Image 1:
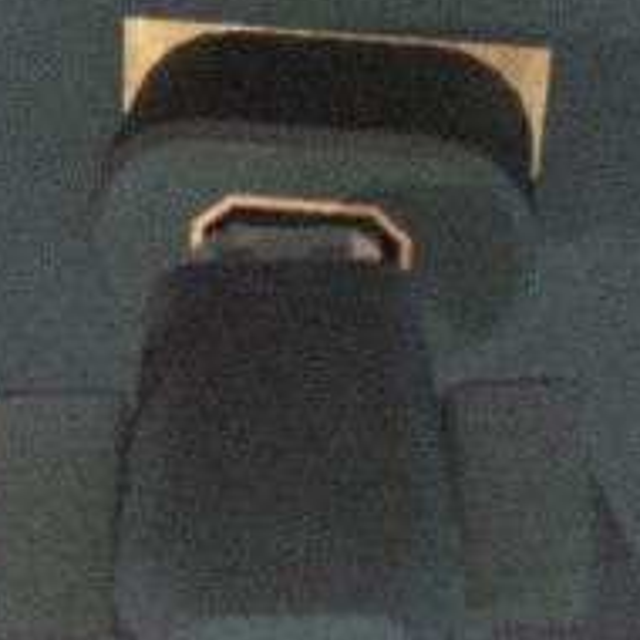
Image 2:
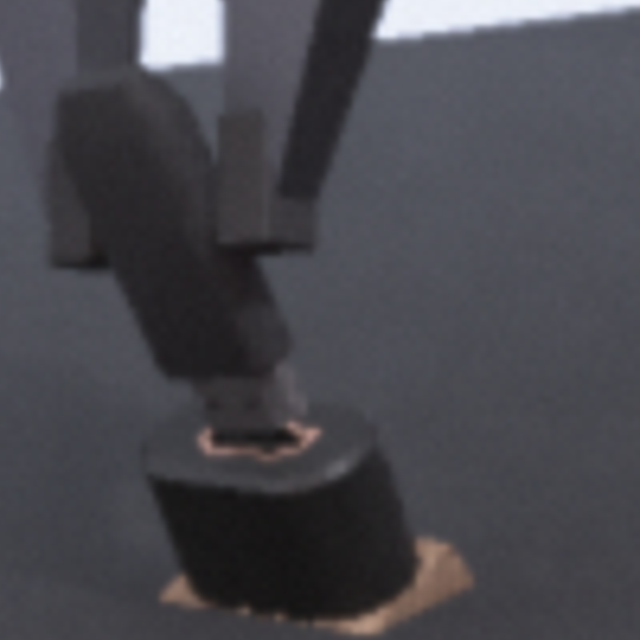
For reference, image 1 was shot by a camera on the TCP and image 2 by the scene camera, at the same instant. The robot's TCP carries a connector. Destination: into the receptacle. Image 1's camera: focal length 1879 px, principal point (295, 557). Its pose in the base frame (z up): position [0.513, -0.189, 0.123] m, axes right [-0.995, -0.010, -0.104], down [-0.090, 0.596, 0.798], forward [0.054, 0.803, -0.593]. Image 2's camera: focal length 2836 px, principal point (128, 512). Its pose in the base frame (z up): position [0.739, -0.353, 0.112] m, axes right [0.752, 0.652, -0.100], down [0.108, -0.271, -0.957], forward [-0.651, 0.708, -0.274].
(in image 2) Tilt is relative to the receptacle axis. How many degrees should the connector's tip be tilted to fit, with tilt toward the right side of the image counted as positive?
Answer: -4°

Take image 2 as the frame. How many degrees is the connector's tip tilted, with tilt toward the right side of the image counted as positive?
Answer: 4°

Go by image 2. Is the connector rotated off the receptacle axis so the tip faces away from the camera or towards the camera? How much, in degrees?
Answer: Towards, 5°

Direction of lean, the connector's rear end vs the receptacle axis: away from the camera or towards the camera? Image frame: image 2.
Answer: Away

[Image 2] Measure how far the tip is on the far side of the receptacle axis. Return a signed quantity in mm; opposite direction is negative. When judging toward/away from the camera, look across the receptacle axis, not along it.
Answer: -0.7

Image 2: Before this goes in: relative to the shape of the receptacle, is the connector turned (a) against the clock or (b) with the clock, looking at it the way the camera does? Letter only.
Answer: a

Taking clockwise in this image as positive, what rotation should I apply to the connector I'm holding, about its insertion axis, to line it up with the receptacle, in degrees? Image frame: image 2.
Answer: +4°
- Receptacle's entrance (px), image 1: (301, 242)
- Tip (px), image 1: (283, 256)
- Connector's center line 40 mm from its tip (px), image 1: (290, 569)
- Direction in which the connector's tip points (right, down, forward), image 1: [-0.02, -0.56, 0.83]
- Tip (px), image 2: (255, 423)
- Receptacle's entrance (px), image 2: (254, 439)
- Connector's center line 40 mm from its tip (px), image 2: (127, 138)
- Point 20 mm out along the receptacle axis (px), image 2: (205, 302)
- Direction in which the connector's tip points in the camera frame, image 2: [0.39, 0.82, 0.42]
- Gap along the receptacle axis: 2.4 mm
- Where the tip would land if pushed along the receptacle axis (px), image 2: (261, 439)
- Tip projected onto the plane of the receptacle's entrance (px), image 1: (286, 242)
